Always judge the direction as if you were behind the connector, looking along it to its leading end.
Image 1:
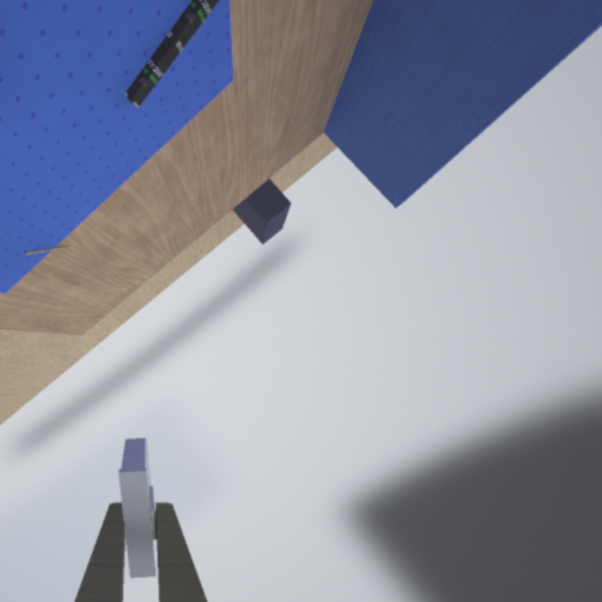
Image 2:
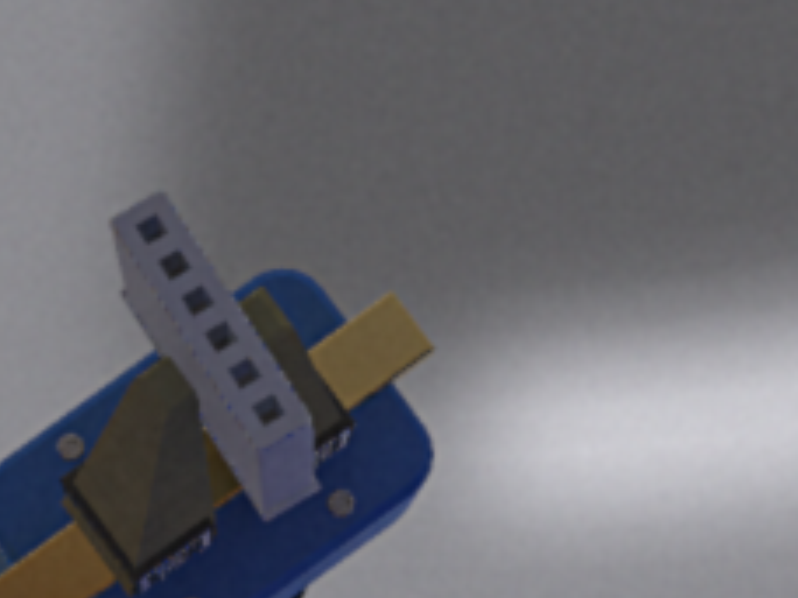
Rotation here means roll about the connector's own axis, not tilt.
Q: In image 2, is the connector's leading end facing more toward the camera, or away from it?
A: toward
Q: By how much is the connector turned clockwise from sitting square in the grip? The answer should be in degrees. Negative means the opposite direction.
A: -5
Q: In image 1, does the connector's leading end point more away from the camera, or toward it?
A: away
